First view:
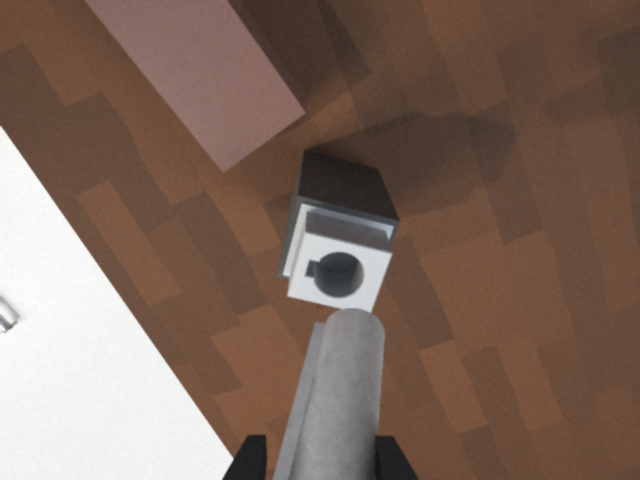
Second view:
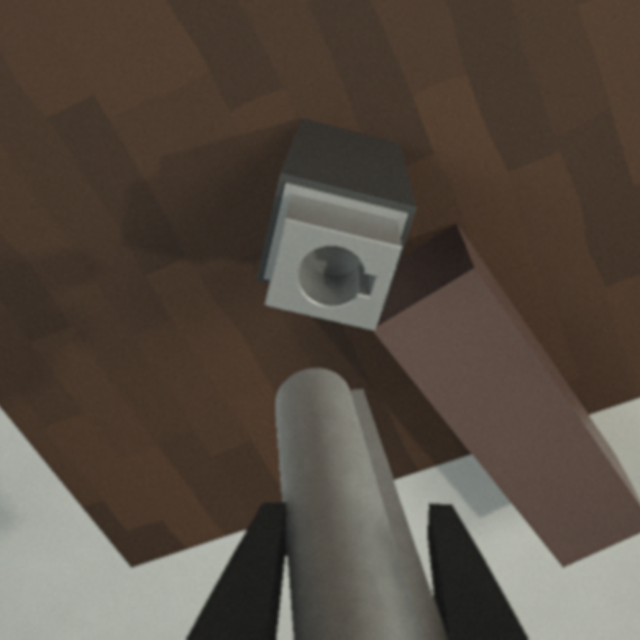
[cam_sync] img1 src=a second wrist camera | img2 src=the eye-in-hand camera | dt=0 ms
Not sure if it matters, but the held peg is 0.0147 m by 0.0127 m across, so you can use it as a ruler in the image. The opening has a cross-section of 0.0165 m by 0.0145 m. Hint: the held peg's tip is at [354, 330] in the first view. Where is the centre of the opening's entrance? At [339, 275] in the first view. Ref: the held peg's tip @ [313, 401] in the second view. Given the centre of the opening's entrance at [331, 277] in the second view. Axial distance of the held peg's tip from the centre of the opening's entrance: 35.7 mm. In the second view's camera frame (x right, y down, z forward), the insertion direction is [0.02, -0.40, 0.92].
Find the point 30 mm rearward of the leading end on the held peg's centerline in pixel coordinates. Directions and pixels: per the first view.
[335, 453]
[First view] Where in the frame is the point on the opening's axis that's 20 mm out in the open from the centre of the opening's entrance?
[342, 313]
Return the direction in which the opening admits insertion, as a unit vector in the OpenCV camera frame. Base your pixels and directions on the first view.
[0.02, -0.40, 0.92]
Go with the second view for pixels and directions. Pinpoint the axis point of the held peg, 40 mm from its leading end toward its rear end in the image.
[349, 599]
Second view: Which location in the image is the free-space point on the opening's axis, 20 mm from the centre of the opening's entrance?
[327, 324]
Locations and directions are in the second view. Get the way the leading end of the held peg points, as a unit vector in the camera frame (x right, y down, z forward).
[-0.15, -0.29, 0.94]
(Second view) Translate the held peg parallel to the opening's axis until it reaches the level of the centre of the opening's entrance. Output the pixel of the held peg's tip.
[323, 299]
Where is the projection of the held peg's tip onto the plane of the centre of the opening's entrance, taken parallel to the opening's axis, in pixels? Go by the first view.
[346, 258]
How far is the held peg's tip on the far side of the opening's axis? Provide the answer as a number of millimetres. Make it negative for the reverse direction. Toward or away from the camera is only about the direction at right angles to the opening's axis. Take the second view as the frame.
6
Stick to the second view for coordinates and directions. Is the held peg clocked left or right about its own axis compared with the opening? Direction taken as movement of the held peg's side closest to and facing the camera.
left
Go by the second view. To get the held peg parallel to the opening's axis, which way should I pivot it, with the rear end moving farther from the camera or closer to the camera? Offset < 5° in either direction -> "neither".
farther
